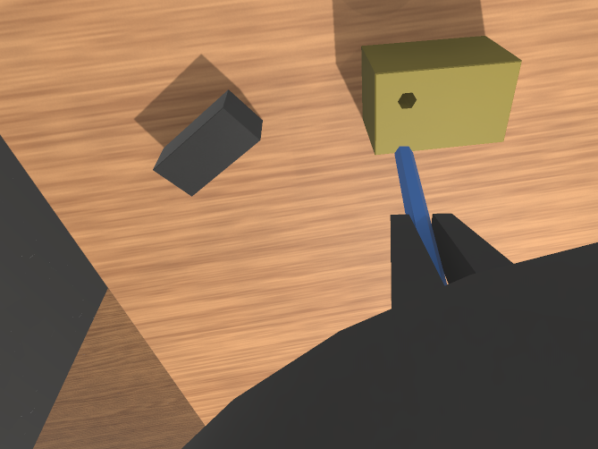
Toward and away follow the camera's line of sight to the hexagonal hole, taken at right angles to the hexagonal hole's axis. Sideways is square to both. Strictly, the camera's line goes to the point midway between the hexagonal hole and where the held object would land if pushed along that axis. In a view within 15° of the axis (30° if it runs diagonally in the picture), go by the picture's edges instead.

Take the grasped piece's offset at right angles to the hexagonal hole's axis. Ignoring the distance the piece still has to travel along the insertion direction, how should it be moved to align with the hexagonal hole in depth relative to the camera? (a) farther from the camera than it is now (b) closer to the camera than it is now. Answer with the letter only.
b

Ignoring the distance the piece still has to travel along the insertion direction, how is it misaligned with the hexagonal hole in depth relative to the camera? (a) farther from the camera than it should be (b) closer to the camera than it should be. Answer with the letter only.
a

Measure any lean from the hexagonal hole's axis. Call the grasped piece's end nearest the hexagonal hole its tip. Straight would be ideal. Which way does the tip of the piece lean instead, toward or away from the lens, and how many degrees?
Away from the lens, 4°

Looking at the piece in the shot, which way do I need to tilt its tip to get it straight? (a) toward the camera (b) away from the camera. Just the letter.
a

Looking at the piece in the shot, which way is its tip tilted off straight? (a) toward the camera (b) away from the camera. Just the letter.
b

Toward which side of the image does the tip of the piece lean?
Right

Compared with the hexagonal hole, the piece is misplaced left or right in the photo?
Left

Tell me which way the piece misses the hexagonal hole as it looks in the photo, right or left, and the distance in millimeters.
Left, 11.6 millimeters
